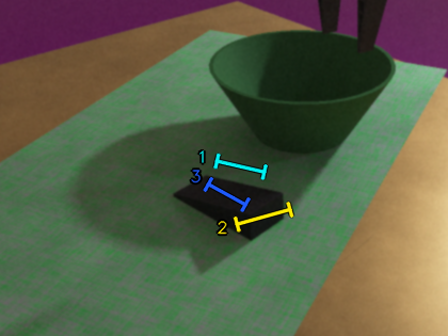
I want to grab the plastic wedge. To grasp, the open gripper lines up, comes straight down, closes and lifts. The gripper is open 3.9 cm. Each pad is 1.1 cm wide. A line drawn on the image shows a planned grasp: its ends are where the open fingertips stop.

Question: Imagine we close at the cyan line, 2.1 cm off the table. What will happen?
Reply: The fingers miss it, and close on air.
